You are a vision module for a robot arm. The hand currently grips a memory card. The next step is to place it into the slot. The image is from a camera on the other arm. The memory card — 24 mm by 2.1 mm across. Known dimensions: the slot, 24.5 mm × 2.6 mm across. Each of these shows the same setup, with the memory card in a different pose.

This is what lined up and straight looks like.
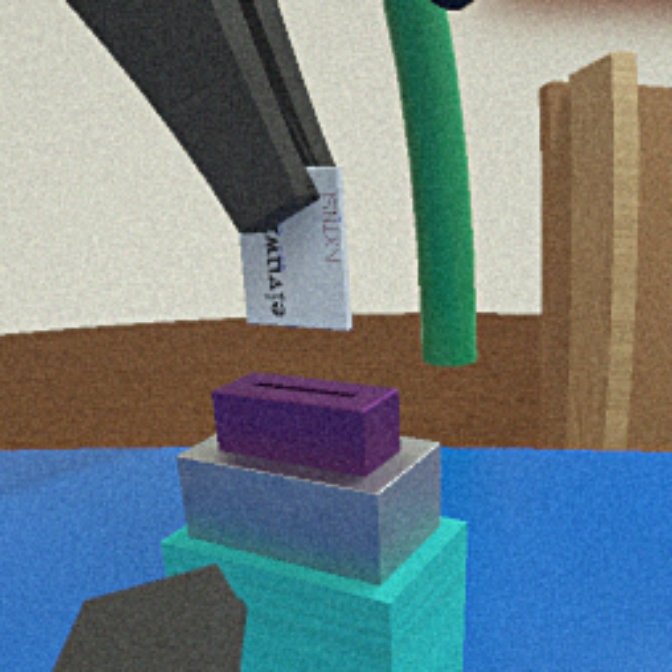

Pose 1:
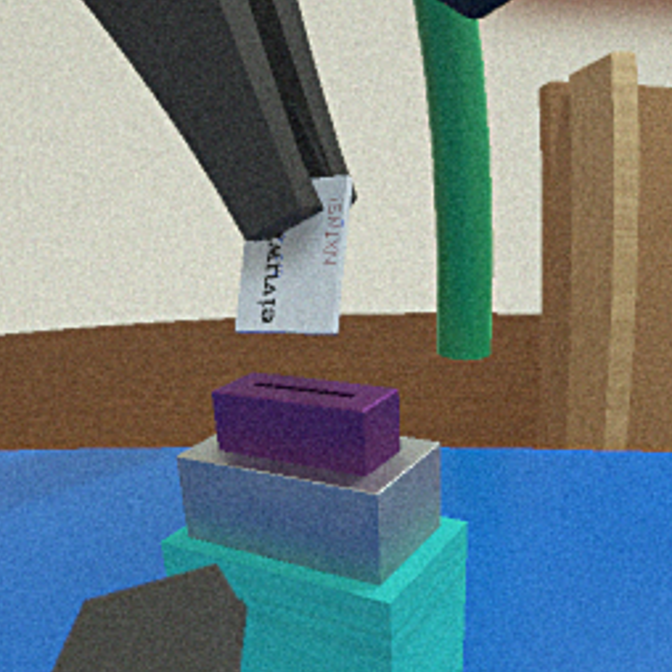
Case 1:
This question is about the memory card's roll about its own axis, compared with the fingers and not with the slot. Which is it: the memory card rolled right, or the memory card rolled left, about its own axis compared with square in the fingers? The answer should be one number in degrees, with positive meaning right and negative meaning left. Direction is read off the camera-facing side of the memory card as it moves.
1
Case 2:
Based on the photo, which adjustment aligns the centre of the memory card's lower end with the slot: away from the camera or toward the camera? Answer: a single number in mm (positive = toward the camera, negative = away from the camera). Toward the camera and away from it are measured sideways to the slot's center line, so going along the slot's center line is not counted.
-1.9
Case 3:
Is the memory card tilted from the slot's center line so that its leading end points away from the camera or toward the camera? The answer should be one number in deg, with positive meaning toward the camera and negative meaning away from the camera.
20
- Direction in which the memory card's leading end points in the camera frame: [-0.10, 0.99, 0.13]

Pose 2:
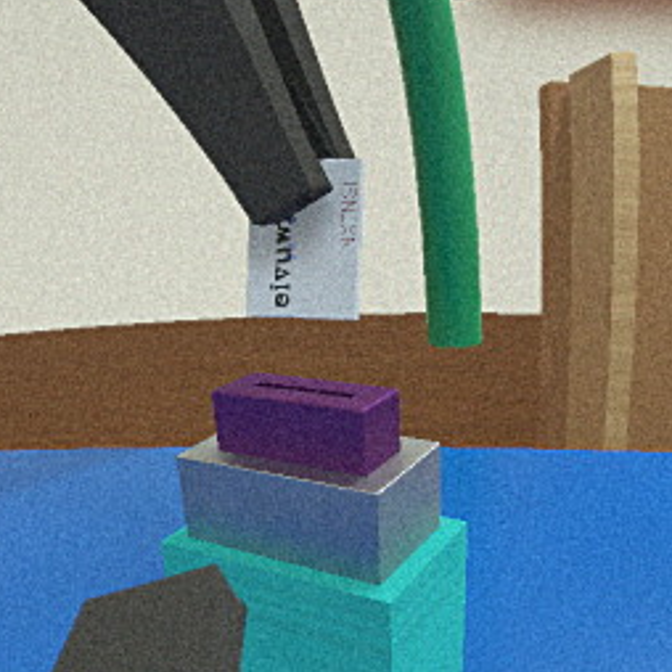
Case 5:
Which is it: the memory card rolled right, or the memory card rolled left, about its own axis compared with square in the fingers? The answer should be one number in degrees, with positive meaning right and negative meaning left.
8
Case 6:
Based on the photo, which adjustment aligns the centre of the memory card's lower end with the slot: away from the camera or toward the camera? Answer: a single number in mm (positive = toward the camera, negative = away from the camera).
-1.8
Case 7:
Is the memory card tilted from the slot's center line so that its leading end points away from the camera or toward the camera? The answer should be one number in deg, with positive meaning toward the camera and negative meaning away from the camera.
12
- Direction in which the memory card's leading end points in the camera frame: [-0.04, 0.96, 0.27]

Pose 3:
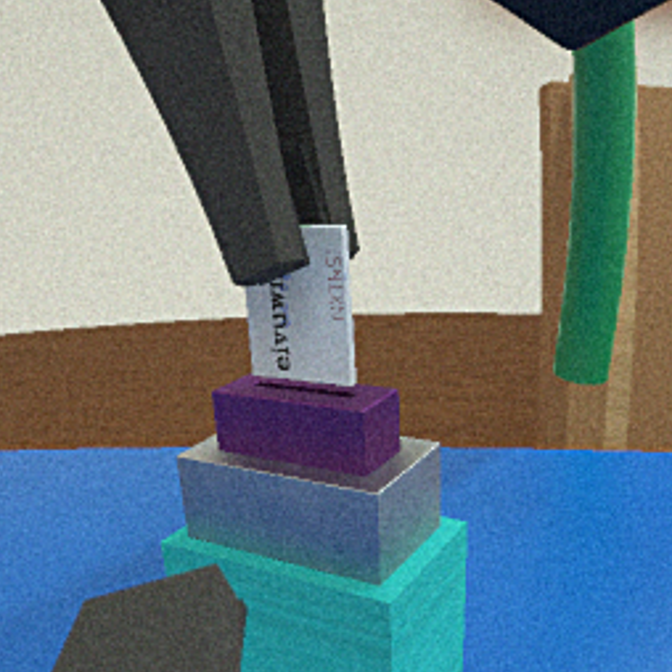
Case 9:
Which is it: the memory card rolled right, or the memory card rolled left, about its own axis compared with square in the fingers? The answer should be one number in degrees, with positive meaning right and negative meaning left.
15
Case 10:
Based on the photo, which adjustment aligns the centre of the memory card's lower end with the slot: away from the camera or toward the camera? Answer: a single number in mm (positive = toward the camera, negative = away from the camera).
-0.1
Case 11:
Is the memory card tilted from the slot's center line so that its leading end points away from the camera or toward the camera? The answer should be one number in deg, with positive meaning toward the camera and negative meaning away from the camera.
0
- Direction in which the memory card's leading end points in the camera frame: [0.07, 0.89, 0.46]

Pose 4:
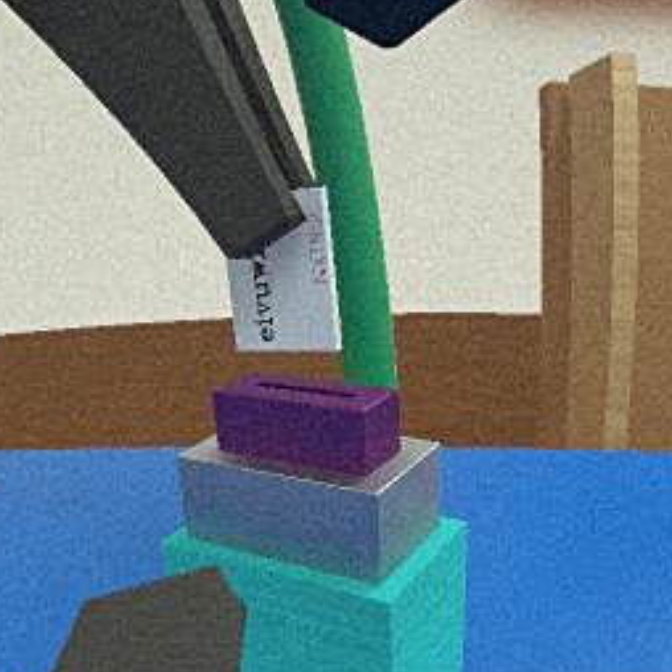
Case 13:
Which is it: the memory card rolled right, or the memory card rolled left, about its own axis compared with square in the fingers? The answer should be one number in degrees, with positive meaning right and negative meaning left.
-7
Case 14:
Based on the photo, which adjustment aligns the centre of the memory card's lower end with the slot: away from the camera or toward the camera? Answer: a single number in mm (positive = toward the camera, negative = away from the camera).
-1.5
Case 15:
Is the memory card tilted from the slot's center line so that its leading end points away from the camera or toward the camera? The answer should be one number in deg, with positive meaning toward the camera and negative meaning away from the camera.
4
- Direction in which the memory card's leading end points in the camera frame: [0.10, 0.91, 0.39]

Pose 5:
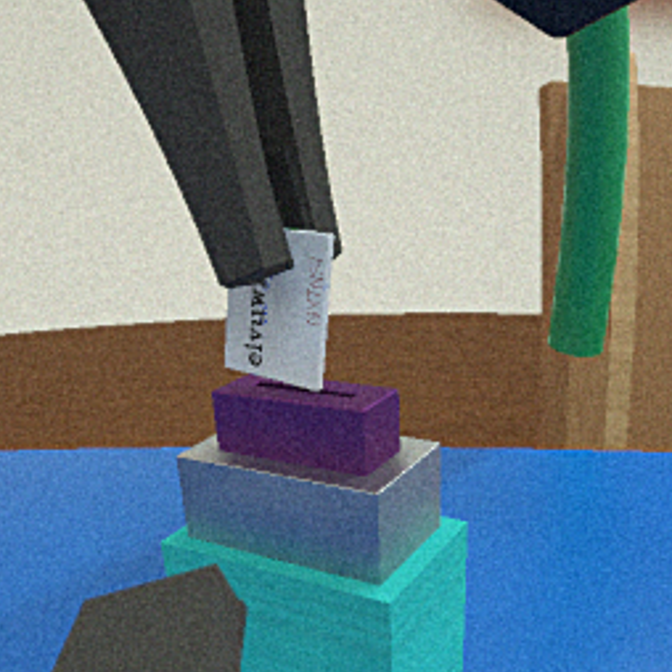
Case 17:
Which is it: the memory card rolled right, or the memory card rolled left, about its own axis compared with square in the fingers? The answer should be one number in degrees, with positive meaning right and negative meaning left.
14
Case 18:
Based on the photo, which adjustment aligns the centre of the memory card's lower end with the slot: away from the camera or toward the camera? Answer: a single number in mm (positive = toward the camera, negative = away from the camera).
4.0
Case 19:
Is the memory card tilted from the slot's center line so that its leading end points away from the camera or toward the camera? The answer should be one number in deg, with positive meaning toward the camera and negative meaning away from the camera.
-1
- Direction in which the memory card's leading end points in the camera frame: [-0.07, 0.88, 0.47]
